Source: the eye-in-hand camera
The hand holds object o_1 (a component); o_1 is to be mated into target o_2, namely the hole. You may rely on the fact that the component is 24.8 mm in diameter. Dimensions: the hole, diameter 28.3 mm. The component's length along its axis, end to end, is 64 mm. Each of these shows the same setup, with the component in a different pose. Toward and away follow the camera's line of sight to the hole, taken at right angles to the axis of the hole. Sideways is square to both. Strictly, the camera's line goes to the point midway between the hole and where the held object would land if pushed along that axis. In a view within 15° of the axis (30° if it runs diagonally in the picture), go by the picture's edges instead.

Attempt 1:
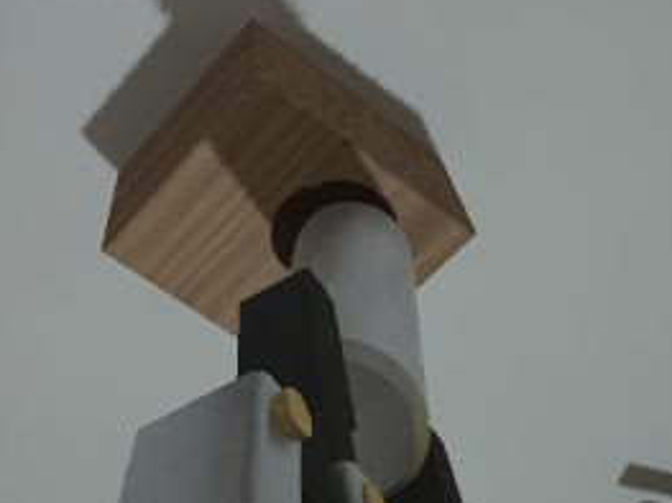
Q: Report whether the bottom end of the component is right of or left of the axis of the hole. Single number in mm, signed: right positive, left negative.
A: +3.2

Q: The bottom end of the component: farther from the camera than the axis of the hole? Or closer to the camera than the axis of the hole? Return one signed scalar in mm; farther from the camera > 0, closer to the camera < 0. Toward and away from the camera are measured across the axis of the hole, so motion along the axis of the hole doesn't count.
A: +3.3

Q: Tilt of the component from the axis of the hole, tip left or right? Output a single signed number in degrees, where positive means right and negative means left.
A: +7

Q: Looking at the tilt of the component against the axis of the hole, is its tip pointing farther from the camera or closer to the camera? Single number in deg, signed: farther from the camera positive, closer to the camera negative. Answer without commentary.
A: +18
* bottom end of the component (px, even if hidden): x=353, y=254

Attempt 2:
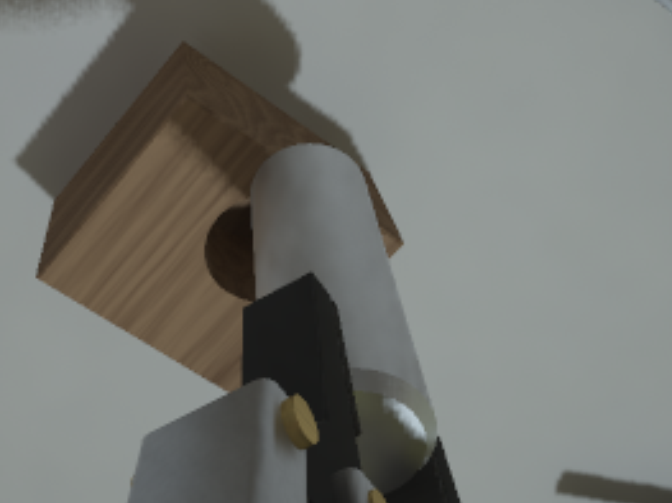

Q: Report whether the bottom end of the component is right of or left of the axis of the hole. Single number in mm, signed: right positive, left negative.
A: +12.2

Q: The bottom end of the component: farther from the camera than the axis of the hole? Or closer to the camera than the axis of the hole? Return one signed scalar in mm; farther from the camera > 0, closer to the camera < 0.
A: -14.8

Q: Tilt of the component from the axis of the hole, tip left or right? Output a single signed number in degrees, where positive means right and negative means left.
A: +5

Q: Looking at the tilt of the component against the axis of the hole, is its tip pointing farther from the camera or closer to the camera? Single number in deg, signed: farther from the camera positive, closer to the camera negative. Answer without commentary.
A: -2
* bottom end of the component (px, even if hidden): x=307, y=188

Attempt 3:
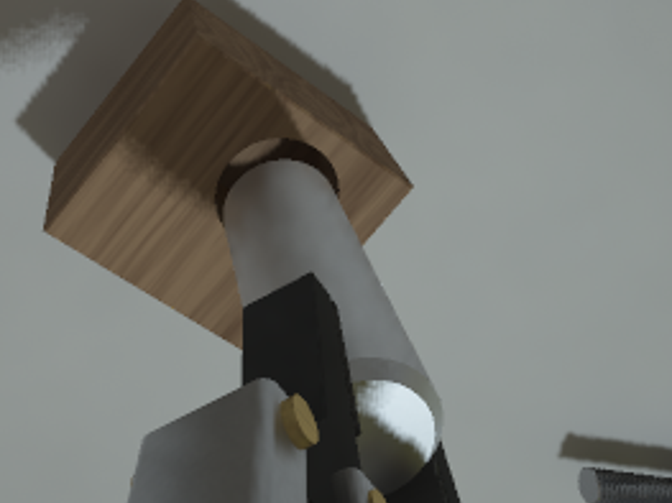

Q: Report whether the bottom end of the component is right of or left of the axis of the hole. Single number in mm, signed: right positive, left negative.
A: -0.7

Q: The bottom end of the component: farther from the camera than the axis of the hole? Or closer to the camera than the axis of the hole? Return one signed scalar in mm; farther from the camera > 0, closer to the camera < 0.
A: -0.4

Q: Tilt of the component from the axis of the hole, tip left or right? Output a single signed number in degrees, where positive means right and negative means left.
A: 0

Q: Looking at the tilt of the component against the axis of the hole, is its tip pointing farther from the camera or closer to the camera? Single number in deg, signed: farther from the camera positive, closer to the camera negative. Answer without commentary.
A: 0
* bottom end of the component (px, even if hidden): x=278, y=207

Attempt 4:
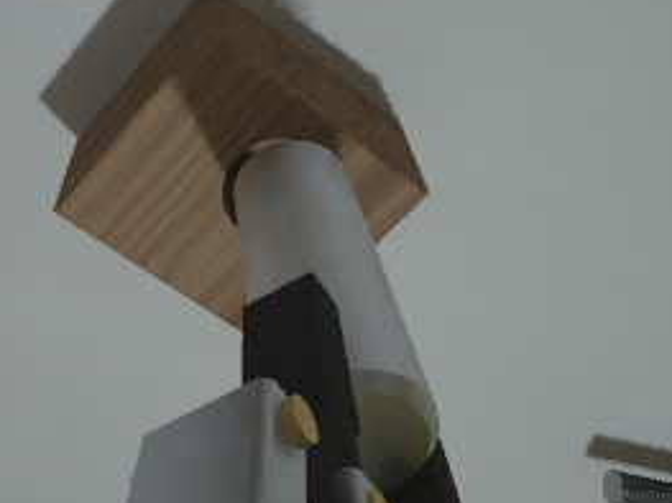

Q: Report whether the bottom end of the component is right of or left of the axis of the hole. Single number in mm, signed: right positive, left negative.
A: +1.2

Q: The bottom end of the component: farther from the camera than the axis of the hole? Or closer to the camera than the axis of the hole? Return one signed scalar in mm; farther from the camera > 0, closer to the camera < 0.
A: -4.0

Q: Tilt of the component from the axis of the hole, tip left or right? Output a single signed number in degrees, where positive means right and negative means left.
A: -4

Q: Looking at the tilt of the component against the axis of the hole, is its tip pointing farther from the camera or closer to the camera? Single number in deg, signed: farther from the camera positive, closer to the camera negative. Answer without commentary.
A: -1
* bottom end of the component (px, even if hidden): x=290, y=185

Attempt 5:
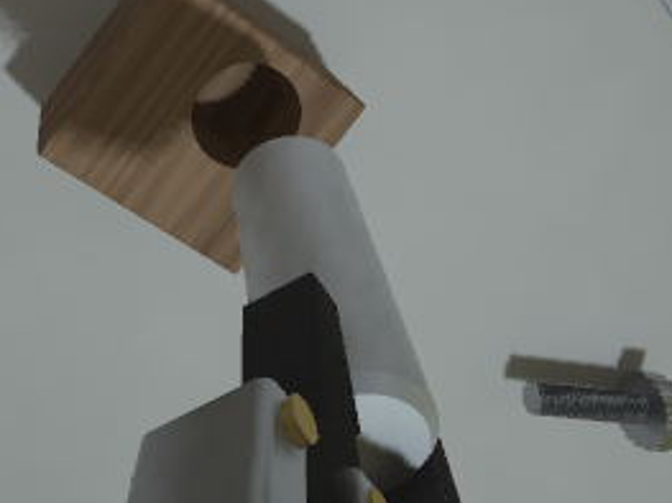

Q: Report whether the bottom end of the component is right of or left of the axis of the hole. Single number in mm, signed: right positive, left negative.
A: +0.5

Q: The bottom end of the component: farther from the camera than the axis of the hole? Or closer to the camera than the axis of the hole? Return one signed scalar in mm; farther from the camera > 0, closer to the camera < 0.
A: +3.6

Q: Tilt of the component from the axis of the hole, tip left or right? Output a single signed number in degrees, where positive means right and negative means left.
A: +10

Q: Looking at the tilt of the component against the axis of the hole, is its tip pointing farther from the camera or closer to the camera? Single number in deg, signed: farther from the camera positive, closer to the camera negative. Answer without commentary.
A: -5
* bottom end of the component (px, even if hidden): x=288, y=180

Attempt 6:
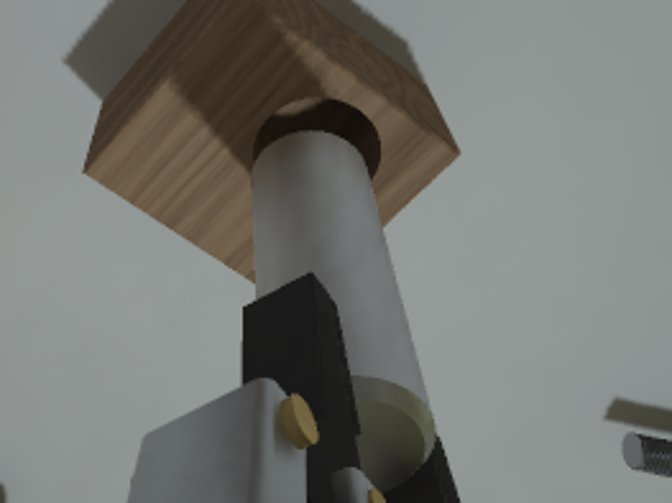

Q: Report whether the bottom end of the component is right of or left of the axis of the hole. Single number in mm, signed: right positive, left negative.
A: -2.6

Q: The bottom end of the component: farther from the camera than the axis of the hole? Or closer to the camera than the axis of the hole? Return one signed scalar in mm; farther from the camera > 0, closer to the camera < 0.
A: +1.1

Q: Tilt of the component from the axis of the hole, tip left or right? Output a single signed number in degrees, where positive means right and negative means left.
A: +1

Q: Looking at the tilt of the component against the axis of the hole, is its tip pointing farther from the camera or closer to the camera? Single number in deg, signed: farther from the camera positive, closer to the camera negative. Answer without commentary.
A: -3
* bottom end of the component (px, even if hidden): x=308, y=174

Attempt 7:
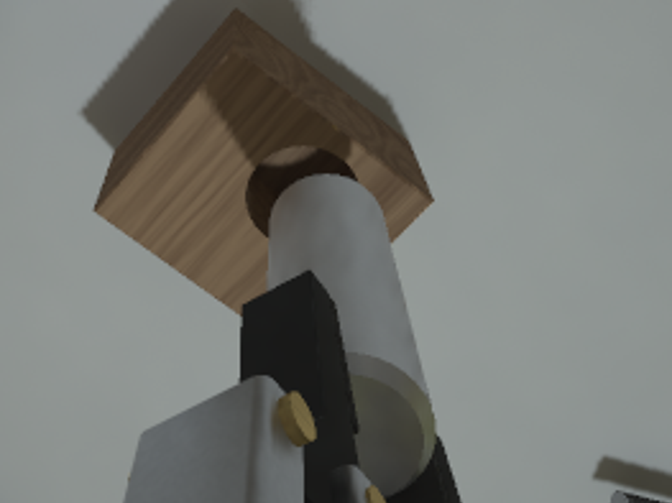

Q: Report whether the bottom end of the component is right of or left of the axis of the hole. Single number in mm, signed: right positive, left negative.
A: +4.6

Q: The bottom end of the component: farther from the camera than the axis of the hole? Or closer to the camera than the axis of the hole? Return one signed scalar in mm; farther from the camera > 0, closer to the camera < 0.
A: -5.0

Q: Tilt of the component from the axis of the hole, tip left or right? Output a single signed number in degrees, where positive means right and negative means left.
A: +2

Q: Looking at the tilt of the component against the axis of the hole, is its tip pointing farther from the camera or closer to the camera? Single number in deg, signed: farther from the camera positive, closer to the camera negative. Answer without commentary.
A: +5
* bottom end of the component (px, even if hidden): x=326, y=223

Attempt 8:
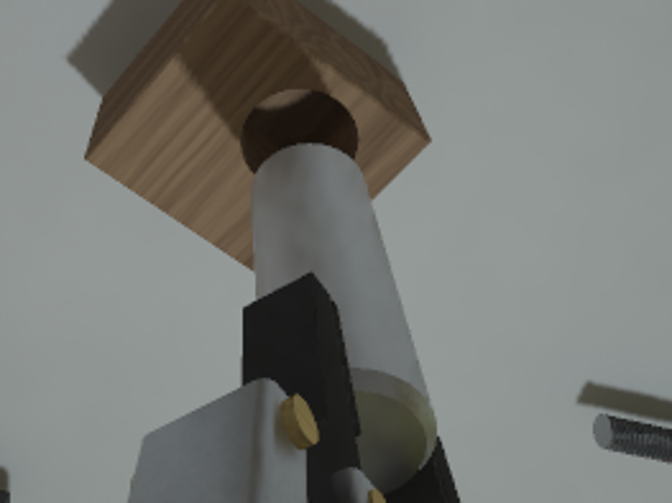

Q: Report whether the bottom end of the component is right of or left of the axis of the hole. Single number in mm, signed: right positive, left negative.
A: 0.0

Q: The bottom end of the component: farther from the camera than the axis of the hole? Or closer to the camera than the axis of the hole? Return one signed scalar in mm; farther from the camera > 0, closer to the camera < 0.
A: 0.0

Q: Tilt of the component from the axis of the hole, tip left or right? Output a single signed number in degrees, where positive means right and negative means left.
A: 0

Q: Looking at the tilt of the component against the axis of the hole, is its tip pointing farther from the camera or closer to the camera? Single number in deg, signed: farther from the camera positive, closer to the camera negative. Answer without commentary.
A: 0
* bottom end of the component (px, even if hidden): x=307, y=188
